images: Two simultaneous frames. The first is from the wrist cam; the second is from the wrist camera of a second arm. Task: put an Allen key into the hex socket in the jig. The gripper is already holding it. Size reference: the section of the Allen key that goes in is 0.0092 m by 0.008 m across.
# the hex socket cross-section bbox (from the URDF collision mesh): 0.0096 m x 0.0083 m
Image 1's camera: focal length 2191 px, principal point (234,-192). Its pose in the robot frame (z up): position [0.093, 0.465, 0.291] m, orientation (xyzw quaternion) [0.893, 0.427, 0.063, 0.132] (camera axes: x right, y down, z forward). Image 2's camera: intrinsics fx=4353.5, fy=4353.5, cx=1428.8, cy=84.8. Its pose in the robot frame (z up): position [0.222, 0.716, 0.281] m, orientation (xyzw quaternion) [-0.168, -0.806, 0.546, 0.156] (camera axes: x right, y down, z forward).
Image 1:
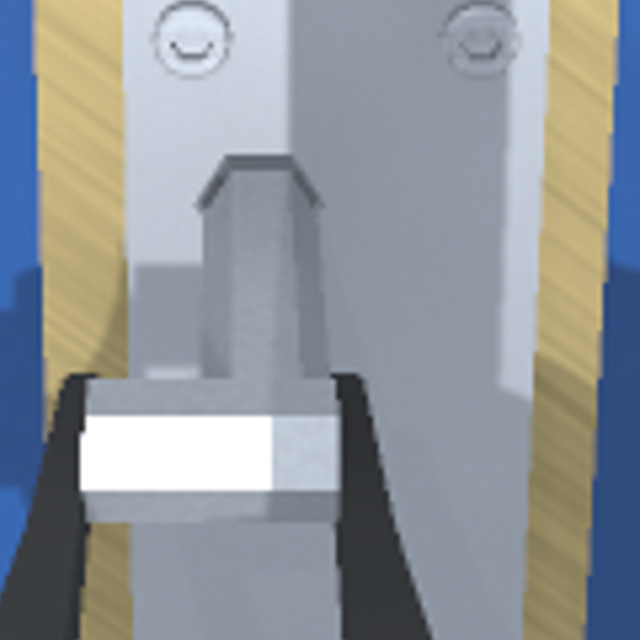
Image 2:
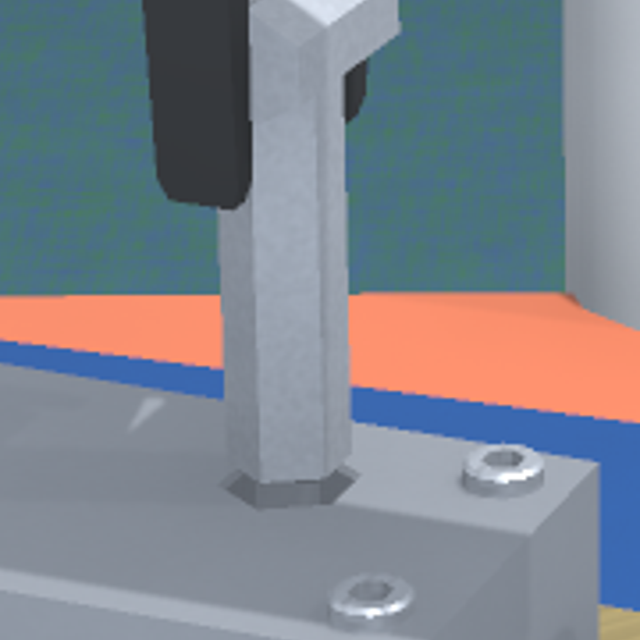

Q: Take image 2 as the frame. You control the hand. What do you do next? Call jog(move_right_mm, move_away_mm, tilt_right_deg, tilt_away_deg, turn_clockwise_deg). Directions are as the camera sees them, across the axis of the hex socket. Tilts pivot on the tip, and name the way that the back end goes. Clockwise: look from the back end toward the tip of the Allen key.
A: jog(0.0, 0.1, 0, 0, 0)
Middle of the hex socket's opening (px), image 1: (259,205)
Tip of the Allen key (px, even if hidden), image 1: (260,212)
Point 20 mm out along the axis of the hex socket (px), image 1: (262,332)
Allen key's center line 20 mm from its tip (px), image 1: (263,341)
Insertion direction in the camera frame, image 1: [0.00, -0.29, 0.96]
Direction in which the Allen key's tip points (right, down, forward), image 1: [0.00, -0.29, 0.96]
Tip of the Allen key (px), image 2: (289,464)
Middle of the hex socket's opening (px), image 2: (290,479)
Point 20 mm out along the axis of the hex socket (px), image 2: (283,238)
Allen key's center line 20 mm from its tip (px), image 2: (282,221)
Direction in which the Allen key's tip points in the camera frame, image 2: [-0.07, 0.93, 0.36]
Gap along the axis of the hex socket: 1 mm
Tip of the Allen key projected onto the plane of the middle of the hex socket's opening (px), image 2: (290,480)
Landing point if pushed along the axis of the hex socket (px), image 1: (260,205)
